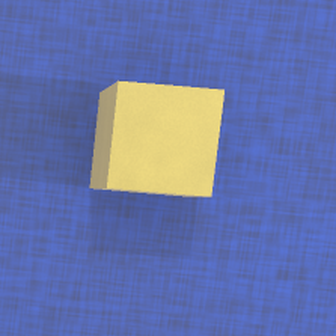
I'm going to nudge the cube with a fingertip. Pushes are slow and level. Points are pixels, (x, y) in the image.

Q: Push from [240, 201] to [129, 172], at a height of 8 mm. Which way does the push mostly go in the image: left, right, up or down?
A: left

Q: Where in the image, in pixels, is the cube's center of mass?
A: [152, 142]

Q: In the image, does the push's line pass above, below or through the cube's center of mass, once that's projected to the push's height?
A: Below it

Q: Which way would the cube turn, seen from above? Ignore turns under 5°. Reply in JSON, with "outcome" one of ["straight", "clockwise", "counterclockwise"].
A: {"outcome": "clockwise"}
